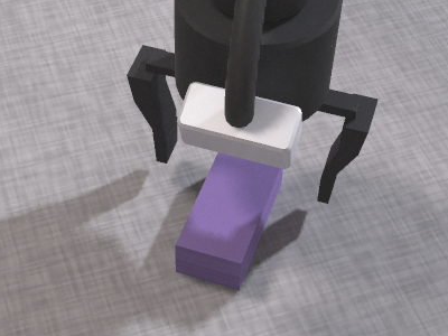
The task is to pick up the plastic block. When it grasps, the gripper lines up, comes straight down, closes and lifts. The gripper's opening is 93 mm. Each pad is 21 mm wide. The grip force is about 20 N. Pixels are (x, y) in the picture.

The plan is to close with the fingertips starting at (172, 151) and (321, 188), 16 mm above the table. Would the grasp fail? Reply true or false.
false
